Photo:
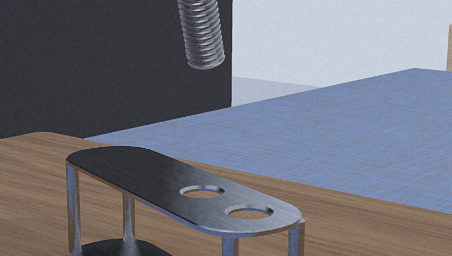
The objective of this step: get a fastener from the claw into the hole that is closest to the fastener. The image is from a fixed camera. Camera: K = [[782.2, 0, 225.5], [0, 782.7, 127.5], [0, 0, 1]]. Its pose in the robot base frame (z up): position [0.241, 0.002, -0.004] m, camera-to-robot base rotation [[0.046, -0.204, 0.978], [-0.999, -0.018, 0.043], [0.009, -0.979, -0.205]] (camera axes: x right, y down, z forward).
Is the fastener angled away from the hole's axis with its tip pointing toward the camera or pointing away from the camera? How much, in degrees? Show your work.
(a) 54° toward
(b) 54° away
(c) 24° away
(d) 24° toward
If it were straight, the fastener would be seen about 83° from end-on
It's seen about 59° from end-on
Its top leans 83 - 59 = 24° toward the camera, so its tip points away from the camera
So: c
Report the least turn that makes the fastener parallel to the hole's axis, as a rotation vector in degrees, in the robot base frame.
[6, 25, 0]
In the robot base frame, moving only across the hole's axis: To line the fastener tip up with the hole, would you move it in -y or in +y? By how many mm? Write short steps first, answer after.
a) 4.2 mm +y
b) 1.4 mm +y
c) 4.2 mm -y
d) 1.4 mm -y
Move right ≈ -1.1 mm, along [0.07, -1.00, 0.00]
Move away from the camera ≈ 4.3 mm, along [1.00, 0.07, 0.00]
y: -1.1 × -1.0 + 4.3 × 0.07 = 1.4 mm
So: b
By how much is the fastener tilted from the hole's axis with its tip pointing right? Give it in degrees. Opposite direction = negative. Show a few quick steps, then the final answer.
Tip at (206, 60)
10 mm back along its center line: (202, 31)
If it were straight, that would be at (206, 27)
The difference has a component of 4.4 px left
At about 3.29 px/mm, that's 4.4 / 3.29 = 1.3 mm
Its top leans asin(1.3 / 10) = 7° that way, so its tip points right
So: 7
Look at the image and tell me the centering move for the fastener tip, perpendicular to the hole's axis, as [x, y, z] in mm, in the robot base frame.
[4.2, 1.4, 0.0]
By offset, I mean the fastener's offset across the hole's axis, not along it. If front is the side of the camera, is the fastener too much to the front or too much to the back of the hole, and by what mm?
Too much to the front, 4.3 mm.
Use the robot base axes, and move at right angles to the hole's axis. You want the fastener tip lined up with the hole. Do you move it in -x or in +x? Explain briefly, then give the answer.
Move right ≈ -1.1 mm, along [0.07, -1.00, 0.00]
Move away from the camera ≈ 4.3 mm, along [1.00, 0.07, 0.00]
x: -1.1 × 0.07 + 4.3 × 1.0 = 4.2 mm
So: +x
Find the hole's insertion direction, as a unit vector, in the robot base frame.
[0.00, 0.00, -1.00]
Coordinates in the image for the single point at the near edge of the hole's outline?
(202, 197)
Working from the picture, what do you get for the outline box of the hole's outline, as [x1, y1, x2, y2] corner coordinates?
[182, 185, 221, 197]
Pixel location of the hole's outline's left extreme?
(182, 191)
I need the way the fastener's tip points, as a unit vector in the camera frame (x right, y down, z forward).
[0.11, 0.80, 0.59]
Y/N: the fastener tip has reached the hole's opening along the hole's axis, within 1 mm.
No
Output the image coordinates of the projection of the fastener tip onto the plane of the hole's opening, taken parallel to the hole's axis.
(205, 195)
